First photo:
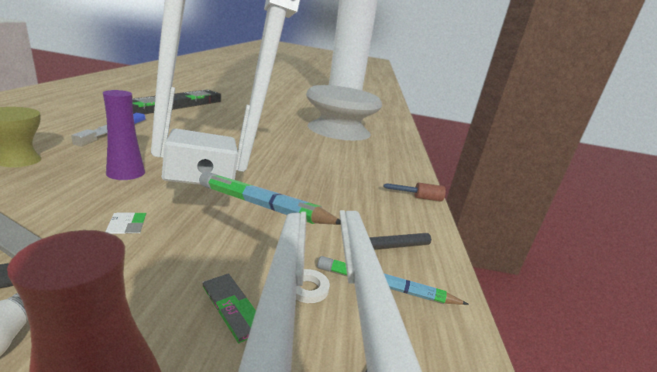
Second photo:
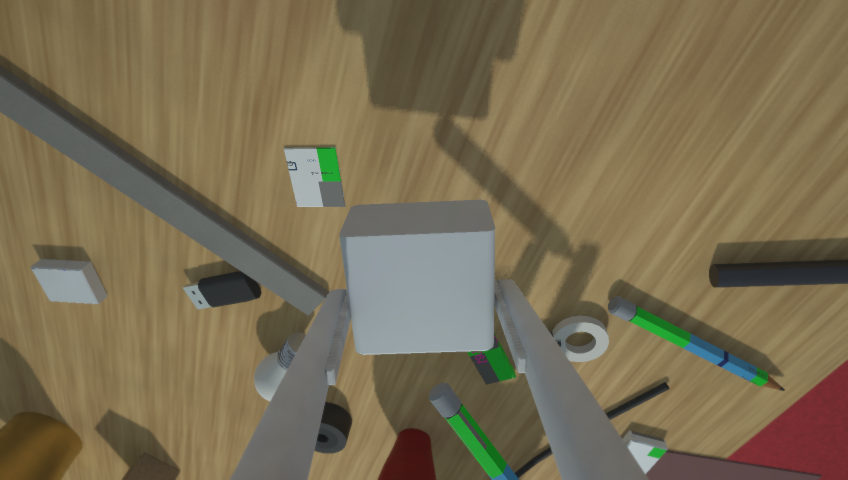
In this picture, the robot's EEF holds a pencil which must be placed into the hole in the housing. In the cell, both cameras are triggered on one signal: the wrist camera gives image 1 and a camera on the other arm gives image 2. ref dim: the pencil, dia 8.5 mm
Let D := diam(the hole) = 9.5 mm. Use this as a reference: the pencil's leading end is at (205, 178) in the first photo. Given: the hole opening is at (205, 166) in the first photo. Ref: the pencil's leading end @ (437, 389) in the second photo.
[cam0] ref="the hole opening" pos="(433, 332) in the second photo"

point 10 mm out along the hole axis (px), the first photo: (205, 171)
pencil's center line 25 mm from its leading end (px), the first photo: (232, 187)
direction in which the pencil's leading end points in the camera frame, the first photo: [-0.77, -0.20, 0.61]
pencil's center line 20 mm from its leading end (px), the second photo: (468, 430)
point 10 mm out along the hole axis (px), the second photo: (434, 357)
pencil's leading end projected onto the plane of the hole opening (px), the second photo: (434, 332)
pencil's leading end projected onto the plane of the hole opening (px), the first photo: (205, 166)
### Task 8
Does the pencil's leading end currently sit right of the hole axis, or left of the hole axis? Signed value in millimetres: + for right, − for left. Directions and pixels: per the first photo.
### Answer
0
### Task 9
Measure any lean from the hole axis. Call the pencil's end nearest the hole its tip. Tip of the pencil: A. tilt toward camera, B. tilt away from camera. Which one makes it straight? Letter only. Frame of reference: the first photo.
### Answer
A
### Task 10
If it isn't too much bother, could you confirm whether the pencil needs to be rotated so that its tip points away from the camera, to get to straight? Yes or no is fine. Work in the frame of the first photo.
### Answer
No
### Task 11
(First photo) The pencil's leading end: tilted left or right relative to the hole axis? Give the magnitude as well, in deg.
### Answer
32.3° left
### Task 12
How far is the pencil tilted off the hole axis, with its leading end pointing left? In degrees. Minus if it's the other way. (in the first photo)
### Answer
32.3
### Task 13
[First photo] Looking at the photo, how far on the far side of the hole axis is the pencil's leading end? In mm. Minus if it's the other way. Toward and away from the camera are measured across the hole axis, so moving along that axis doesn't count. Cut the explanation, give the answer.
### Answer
0
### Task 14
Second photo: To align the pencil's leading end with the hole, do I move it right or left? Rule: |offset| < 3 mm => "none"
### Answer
none
